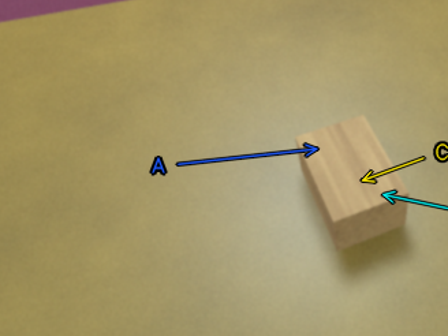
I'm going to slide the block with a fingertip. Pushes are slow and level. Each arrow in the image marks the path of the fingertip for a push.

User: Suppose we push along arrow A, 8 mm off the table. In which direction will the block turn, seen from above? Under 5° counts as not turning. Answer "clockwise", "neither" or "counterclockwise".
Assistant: clockwise
